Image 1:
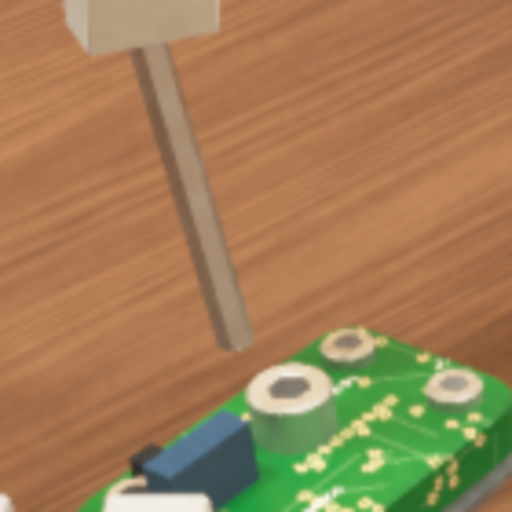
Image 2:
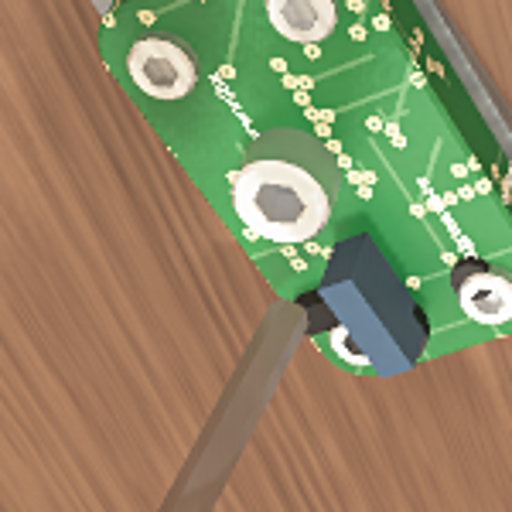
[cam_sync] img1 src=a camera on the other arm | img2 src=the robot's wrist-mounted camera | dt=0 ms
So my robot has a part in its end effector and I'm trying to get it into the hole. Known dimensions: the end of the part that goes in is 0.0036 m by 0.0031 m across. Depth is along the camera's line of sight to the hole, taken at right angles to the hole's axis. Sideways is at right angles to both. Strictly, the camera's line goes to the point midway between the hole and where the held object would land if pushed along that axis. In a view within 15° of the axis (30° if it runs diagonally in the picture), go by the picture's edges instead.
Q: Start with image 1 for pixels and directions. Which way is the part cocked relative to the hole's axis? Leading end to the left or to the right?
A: right
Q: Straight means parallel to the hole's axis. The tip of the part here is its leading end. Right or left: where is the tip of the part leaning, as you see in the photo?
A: right
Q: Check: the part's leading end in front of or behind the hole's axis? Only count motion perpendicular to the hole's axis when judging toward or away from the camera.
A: in front
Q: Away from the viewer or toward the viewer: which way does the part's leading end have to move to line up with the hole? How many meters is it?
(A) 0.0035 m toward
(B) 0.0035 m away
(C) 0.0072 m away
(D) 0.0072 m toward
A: B
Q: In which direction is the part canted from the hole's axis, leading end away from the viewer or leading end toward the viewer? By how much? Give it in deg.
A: toward, 6°
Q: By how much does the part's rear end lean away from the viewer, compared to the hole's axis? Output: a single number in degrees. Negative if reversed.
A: 6
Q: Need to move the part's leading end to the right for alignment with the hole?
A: yes
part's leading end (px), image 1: (237, 344)
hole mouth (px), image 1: (288, 386)
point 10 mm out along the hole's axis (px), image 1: (275, 299)
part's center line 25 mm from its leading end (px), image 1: (163, 97)
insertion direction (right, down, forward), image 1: [0.00, 0.78, 0.63]
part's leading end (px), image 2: (290, 312)
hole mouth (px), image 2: (278, 205)
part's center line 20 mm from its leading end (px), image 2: (199, 483)
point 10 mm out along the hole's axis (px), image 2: (249, 278)
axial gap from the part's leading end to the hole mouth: 0.0079 m
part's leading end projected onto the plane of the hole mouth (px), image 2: (312, 255)
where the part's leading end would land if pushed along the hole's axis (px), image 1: (248, 412)
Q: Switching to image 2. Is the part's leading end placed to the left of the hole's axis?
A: no
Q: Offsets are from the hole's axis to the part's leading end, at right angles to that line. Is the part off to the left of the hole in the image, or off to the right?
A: It's off to the right.
